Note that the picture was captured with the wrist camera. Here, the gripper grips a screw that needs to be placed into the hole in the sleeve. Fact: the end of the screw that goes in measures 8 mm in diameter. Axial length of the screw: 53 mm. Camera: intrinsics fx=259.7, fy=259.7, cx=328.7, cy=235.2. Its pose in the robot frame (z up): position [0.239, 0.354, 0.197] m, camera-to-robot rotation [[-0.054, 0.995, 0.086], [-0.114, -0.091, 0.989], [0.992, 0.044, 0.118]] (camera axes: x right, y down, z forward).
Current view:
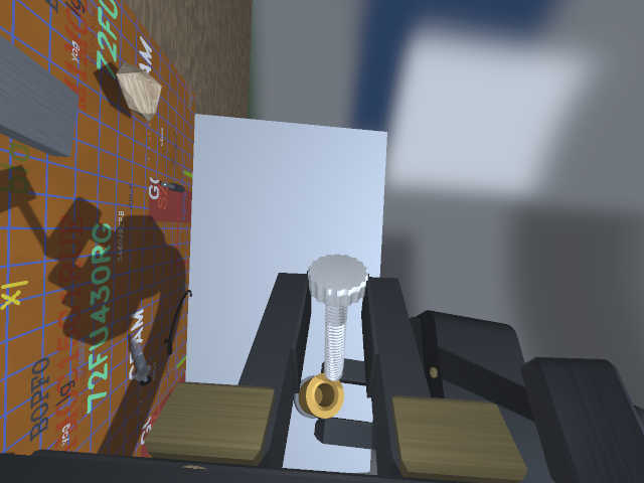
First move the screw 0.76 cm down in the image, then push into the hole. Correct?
No. Swing the screw's tail end 9 degrees right and 28 degrees down in the image, pivoting on its tip. Then make that move, and push it straight in.

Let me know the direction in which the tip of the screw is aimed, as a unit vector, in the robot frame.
[0.91, 0.41, 0.08]

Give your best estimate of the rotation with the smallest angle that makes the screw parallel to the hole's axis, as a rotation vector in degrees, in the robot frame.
[-6, 7, 28]

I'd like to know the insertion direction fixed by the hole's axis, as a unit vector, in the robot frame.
[0.61, 0.79, -0.08]
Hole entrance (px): (325, 394)
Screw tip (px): (333, 372)
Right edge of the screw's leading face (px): (342, 371)
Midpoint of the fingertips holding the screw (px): (337, 293)
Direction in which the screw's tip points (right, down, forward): [-0.02, 0.87, 0.49]
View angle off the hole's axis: 11 degrees

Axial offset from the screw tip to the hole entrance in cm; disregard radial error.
Can't tell exactly from nearly end-on: about 0.40 to 1.90 cm. A side view would help.
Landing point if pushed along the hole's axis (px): (326, 375)
